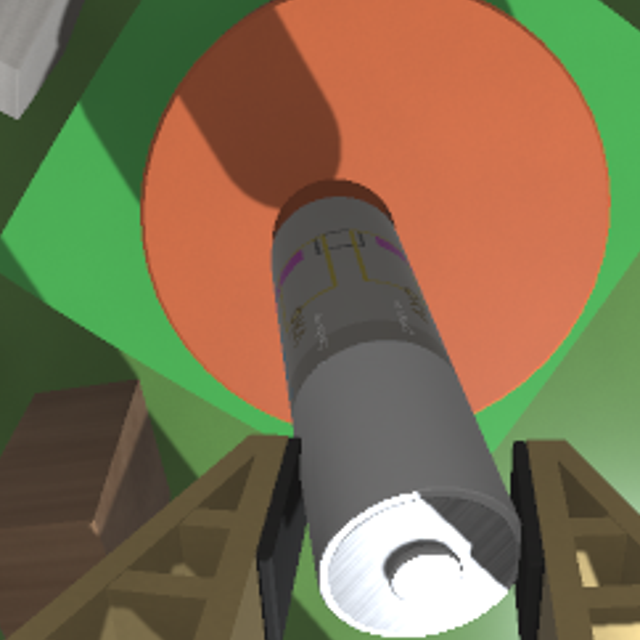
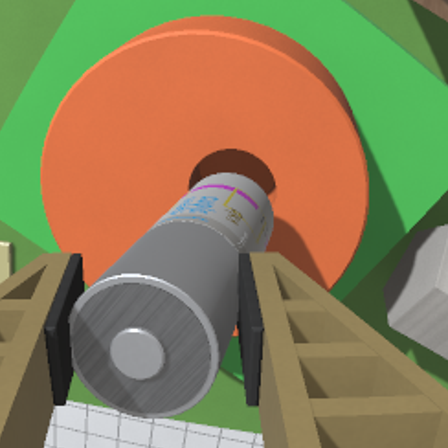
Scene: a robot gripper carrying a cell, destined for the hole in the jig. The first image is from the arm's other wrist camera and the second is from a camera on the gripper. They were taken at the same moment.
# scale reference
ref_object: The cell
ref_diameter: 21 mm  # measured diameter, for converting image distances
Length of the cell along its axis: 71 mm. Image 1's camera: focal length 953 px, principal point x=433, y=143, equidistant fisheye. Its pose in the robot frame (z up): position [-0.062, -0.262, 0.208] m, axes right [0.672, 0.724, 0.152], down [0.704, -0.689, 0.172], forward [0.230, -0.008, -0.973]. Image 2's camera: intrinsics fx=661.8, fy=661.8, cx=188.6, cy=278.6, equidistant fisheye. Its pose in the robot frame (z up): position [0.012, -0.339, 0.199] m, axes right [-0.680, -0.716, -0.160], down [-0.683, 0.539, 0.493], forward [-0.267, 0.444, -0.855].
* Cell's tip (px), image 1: x=335, y=256
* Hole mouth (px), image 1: x=334, y=240
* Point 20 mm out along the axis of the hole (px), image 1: x=341, y=275
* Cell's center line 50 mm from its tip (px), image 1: x=388, y=448
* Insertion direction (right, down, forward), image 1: [-0.15, -0.17, 0.97]
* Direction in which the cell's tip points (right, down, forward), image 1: [-0.21, -0.33, 0.92]
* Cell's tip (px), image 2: x=228, y=217
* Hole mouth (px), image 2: x=232, y=190
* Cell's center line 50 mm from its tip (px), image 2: x=175, y=296
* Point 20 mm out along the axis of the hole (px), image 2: x=222, y=224
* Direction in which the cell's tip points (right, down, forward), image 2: [0.22, -0.33, 0.92]
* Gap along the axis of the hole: 13.7 mm
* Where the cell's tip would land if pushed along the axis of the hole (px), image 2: x=234, y=194
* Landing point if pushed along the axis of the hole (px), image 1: x=331, y=233
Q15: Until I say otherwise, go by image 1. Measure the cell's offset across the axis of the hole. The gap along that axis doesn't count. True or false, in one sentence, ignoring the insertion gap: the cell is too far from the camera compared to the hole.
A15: False, it is not too far from the camera.
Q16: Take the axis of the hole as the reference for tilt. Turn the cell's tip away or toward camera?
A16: away
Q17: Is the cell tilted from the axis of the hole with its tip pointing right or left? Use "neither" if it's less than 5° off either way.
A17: neither
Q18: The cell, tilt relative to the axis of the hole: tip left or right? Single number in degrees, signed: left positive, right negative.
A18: 2
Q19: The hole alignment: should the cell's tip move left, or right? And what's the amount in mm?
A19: Right, 0.3 mm
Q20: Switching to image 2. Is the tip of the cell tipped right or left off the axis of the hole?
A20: Right
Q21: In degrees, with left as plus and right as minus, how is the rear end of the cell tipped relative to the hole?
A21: +6°
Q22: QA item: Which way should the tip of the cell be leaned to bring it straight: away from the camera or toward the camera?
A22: The tip should be leaned 9° toward the camera.
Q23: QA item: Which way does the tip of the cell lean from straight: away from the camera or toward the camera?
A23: The tip leans 9° away from the camera.
